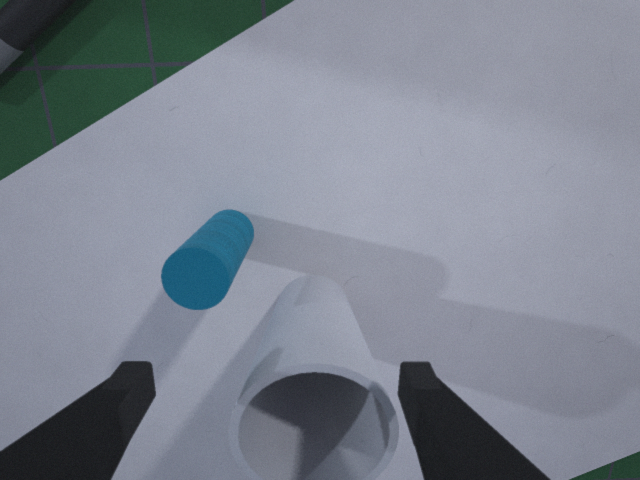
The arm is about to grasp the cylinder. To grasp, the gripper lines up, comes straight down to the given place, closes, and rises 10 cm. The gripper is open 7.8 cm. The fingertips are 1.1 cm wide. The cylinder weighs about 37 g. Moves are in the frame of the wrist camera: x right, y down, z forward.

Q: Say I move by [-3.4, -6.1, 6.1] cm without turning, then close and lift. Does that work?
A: No.
